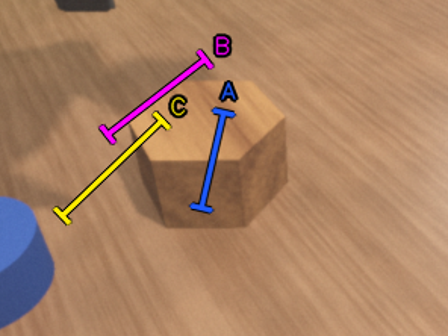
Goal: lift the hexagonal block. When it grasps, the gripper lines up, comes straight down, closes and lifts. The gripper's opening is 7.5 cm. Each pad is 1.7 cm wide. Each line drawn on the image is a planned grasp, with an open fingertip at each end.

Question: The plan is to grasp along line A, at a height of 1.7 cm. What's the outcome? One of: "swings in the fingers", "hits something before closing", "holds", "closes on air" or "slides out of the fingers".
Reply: holds
